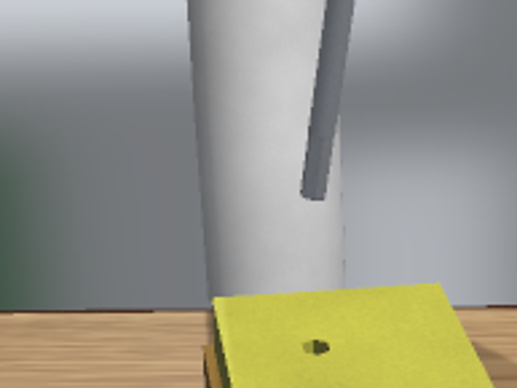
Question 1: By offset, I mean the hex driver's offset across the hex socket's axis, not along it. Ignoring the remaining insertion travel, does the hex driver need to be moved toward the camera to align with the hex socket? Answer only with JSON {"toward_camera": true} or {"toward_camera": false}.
{"toward_camera": true}
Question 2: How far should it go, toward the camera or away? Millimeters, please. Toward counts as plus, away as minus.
+6 mm
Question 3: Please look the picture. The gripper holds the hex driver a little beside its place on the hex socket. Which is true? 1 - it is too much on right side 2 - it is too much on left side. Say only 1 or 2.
2
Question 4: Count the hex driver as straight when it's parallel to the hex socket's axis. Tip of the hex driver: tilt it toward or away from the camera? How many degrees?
Away, 13°
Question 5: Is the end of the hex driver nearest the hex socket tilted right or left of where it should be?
left
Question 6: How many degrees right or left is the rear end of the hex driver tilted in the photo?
7° right.
